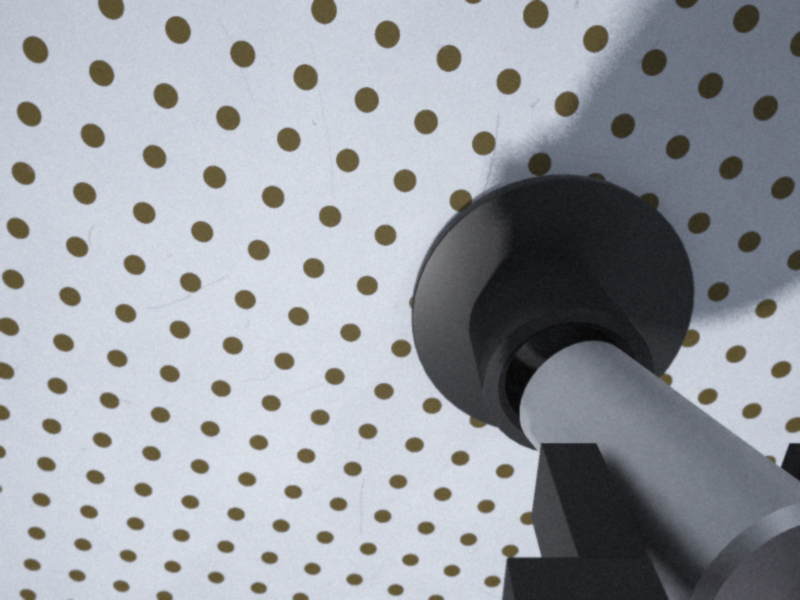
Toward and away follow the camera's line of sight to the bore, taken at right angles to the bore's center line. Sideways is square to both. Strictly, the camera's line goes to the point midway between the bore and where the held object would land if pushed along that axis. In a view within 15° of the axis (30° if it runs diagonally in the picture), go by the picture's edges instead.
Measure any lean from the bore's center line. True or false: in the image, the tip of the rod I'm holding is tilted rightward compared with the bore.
False

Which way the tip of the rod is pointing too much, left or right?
It points too much to the left.
